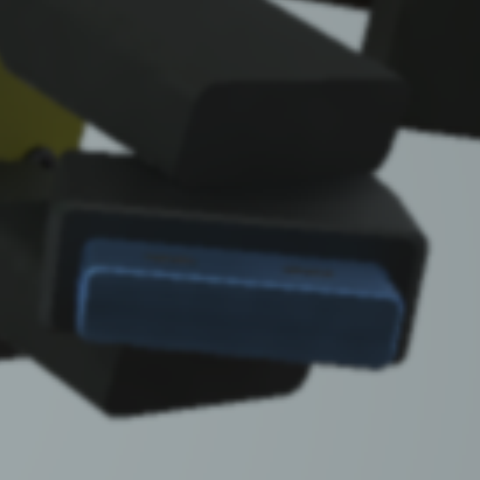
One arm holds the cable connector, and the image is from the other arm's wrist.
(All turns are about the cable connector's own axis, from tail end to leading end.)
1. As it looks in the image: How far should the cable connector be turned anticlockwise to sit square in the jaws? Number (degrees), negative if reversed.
-8

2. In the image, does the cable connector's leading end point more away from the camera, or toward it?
toward

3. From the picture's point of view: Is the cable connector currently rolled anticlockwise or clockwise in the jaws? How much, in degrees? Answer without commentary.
anticlockwise, 8 deg
